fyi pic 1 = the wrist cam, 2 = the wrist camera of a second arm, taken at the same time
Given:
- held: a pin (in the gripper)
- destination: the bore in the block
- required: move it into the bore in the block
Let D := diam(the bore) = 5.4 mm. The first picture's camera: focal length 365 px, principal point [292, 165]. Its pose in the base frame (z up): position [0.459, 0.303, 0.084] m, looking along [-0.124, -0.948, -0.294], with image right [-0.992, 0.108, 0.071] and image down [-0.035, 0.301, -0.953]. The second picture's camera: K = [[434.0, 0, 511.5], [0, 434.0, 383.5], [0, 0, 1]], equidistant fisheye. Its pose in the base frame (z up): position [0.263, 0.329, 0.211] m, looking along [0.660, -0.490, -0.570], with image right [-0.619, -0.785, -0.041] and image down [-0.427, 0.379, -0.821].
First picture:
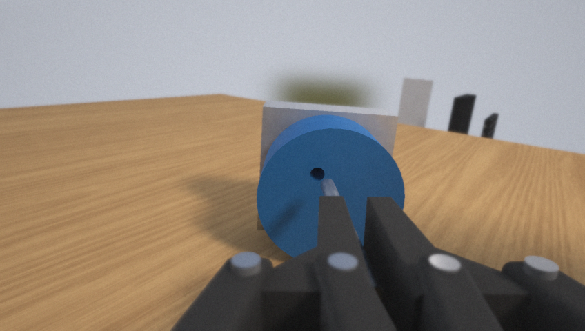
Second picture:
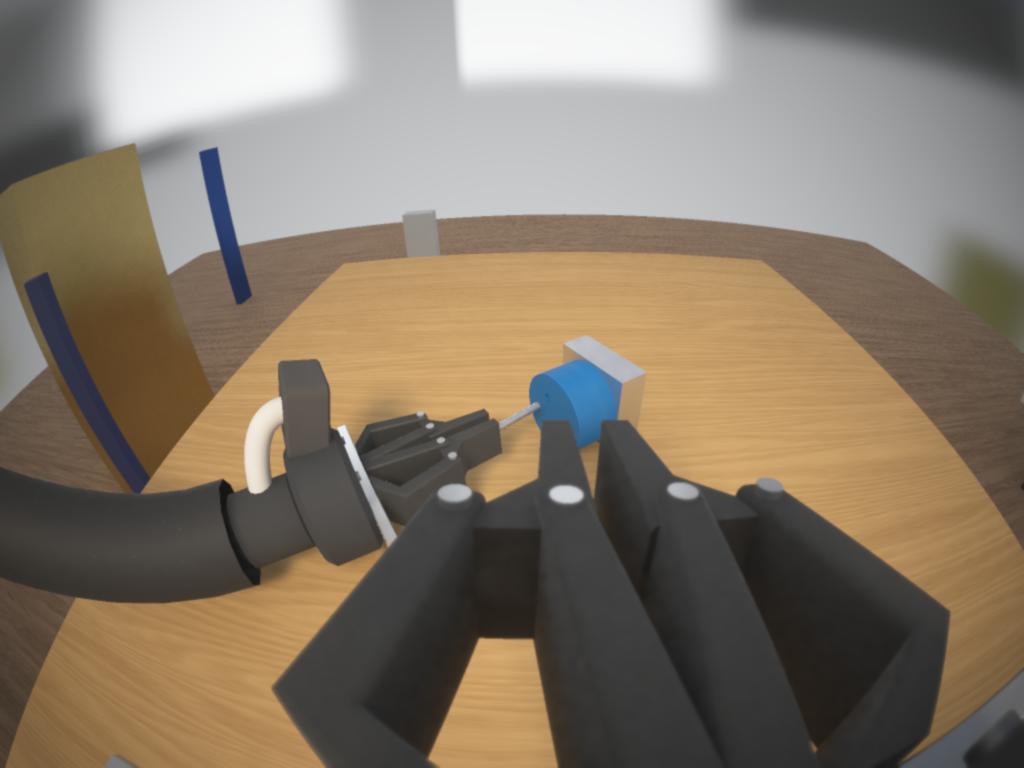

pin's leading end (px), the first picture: [327, 184]
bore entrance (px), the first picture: [317, 174]
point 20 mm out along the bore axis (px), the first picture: [321, 193]
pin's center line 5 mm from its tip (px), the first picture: [329, 190]
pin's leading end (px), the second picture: [537, 405]
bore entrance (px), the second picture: [547, 397]
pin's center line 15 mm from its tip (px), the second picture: [519, 415]
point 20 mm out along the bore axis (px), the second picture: [522, 408]
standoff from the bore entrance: 9.8 mm
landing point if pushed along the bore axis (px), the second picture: [550, 400]
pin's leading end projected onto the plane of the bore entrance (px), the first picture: [324, 175]

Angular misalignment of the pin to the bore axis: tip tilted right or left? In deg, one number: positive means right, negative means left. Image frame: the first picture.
-4

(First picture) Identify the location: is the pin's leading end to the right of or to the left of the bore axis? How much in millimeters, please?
right, 2.7 mm

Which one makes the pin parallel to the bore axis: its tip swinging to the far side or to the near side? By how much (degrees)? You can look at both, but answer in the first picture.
far side, 4 deg

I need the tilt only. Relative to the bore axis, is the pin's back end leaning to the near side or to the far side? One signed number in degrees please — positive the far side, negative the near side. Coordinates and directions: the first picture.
4

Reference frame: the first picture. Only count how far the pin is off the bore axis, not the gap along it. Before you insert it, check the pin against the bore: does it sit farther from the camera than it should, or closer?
Farther

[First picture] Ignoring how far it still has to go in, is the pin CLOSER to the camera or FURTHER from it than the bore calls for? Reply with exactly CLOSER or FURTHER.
FURTHER

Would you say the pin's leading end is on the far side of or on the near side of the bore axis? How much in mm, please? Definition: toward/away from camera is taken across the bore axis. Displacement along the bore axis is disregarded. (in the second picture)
near side, 1.9 mm

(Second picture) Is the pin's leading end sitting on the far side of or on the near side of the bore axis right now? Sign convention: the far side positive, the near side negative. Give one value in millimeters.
-1.9
